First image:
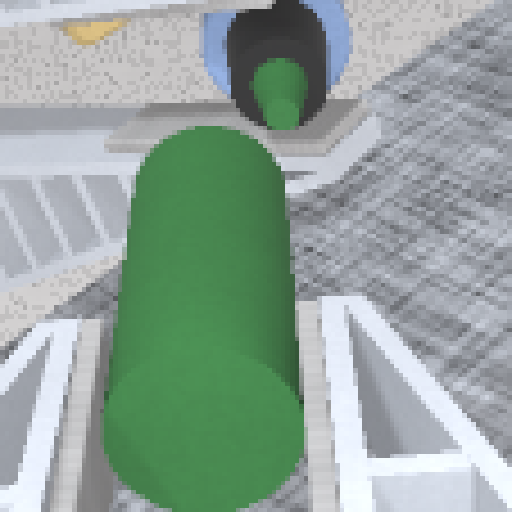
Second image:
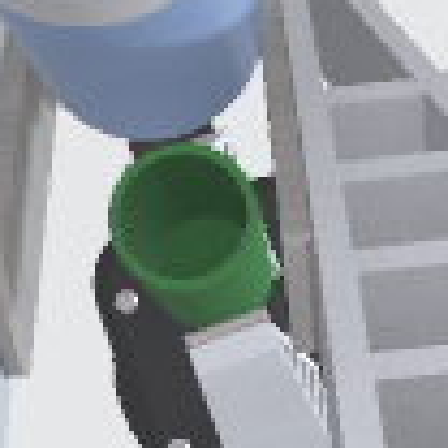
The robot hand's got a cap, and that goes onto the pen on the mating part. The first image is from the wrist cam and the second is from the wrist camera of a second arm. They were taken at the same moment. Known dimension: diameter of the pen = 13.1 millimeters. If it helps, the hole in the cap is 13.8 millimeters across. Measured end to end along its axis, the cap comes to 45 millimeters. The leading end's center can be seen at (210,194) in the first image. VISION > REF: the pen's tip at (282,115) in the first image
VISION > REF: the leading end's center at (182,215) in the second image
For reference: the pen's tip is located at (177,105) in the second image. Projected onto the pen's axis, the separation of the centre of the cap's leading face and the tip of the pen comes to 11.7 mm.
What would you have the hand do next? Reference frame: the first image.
Shift the cap 8.1 mm to the right and 4.2 mm toward the viewer. Then slide it straight on.
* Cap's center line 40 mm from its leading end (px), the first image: (204,399)
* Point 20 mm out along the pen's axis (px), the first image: (289,189)
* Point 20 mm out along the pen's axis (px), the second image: (195,150)
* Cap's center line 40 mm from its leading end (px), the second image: (210,268)
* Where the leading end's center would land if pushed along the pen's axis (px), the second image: (171,194)
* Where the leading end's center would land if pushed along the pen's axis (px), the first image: (211,151)
